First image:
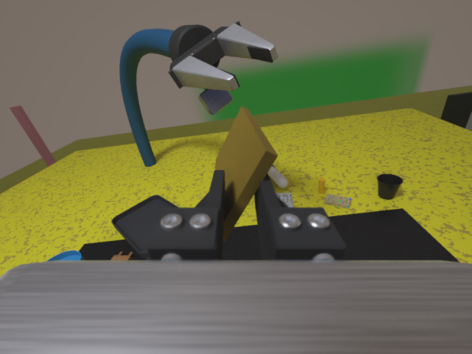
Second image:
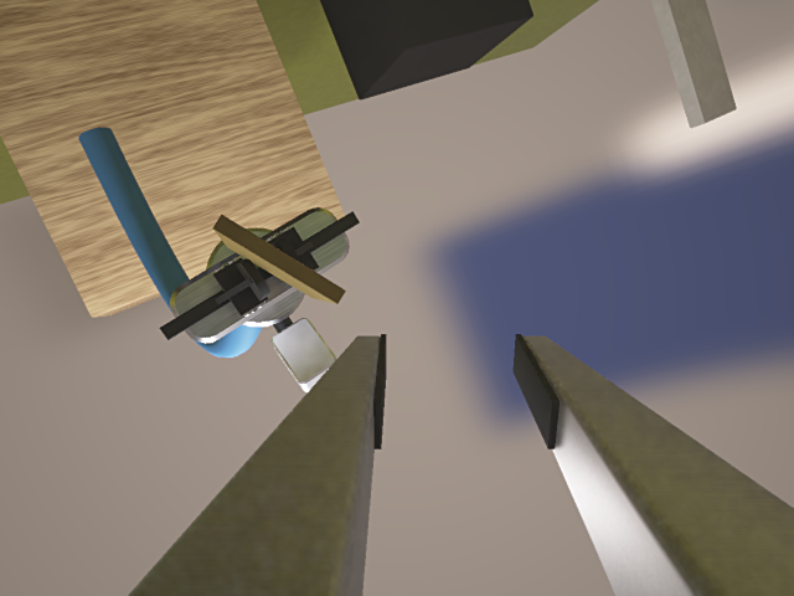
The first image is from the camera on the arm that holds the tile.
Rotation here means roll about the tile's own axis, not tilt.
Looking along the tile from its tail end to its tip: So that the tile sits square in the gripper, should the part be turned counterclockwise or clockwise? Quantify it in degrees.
26° counterclockwise
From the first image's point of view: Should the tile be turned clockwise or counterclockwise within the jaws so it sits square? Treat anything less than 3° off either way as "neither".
Counterclockwise
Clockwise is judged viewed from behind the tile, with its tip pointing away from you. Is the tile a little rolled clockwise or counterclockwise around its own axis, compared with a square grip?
Clockwise
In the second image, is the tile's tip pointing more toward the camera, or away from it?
Toward
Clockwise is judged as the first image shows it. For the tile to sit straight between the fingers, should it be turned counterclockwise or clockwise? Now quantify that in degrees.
26° counterclockwise
